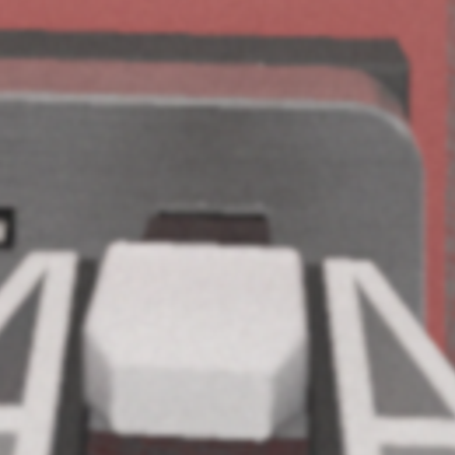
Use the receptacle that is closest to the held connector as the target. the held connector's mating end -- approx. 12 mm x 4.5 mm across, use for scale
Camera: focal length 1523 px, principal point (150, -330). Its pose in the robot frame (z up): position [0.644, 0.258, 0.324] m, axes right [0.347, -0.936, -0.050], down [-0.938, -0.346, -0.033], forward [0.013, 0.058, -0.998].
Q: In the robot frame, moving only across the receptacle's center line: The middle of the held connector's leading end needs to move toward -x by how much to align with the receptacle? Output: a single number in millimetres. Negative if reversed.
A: +7.6

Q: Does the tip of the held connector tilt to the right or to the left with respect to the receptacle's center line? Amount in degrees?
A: Right, 1°

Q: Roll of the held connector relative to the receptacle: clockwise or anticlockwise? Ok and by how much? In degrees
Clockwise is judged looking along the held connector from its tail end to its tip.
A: 0°

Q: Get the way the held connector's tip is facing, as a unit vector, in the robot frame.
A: [0.00, -0.02, -1.00]

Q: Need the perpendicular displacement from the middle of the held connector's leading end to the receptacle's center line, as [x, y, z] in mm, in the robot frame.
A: [-7.6, -2.9, 0.0]
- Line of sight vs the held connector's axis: 18°

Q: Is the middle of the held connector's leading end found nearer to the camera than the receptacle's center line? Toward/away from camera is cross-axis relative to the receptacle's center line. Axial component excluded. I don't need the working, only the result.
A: Yes

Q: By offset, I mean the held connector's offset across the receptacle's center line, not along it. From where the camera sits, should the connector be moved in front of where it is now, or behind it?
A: behind
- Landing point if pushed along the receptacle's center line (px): (210, 162)
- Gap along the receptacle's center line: 26.1 mm

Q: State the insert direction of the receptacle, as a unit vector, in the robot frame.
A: [0.00, 0.00, -1.00]
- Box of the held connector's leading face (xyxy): [145, 214, 270, 267]
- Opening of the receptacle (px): (211, 234)
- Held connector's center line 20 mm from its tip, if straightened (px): (205, 322)
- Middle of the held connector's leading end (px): (208, 240)
